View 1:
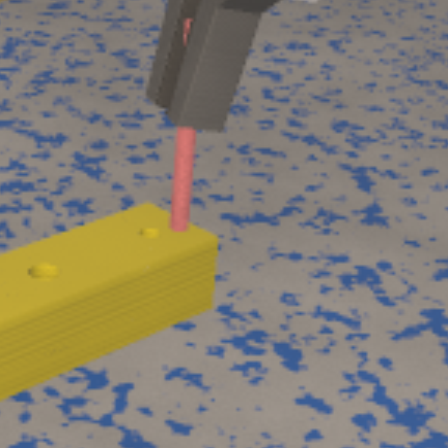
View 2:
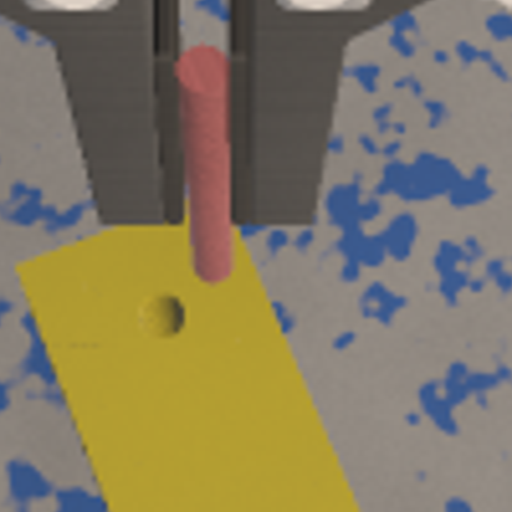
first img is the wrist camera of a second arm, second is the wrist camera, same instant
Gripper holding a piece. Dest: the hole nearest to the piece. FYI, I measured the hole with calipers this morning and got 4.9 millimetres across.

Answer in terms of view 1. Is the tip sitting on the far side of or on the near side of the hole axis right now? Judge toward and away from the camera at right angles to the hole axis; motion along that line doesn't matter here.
Near side
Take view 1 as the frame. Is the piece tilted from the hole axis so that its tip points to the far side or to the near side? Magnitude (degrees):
0 degrees
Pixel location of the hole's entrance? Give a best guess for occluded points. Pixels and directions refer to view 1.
(150, 232)
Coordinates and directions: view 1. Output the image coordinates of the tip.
(178, 227)
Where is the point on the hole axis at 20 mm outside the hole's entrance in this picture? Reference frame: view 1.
(155, 150)
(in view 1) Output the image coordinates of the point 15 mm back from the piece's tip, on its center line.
(183, 165)
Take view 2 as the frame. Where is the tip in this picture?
(212, 263)
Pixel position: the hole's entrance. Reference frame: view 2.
(161, 316)
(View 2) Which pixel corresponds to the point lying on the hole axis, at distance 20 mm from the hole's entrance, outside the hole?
(152, 252)
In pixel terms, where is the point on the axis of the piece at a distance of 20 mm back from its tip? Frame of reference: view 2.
(209, 193)
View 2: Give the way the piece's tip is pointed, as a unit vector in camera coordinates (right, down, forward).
[0.00, 0.35, 0.94]
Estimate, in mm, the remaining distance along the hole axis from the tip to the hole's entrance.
3.2 mm
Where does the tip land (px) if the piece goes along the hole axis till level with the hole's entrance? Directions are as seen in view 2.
(213, 273)
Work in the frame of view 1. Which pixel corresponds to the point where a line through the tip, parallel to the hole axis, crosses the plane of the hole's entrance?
(177, 240)
